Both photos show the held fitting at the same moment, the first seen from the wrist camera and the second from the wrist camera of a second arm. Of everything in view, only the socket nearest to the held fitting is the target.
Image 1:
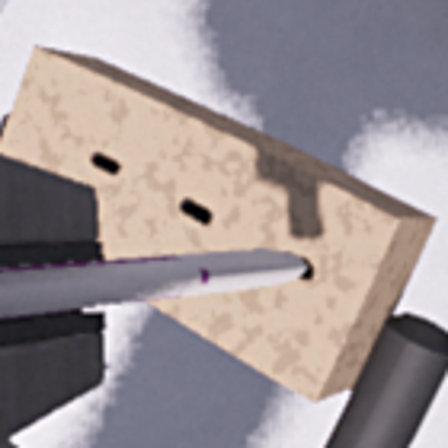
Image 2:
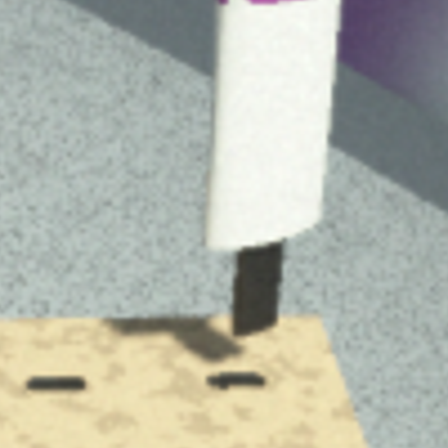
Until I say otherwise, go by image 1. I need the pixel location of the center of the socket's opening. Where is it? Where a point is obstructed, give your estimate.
[296, 265]

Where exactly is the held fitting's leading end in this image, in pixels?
[292, 263]

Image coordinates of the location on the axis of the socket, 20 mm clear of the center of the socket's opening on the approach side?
[219, 273]

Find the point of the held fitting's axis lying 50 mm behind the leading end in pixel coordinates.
[24, 289]

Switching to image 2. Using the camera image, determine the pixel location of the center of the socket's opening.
[236, 380]

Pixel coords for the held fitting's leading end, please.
[253, 328]

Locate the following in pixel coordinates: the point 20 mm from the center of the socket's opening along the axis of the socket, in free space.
[254, 176]

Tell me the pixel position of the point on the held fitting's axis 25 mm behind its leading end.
[275, 60]

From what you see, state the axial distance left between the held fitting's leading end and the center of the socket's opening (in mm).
5 mm

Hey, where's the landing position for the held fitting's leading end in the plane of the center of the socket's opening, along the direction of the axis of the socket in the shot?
[248, 373]

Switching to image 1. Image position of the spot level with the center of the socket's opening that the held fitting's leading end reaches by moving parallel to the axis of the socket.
[308, 262]

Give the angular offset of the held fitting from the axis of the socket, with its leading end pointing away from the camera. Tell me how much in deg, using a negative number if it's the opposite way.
0.0

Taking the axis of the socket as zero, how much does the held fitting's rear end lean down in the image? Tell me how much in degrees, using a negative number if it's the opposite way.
0.0

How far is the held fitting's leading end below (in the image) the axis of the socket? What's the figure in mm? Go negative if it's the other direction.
0

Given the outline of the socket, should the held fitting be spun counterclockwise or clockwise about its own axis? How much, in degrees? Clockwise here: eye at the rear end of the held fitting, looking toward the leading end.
clockwise, 28.1°

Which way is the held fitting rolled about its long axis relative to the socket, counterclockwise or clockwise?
counterclockwise

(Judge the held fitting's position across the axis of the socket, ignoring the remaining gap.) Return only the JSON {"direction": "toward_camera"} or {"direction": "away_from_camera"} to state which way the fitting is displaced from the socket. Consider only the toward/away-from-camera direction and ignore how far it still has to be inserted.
{"direction": "toward_camera"}

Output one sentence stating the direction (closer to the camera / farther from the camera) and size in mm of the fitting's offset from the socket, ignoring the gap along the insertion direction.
The fitting is 2 mm closer to the camera.
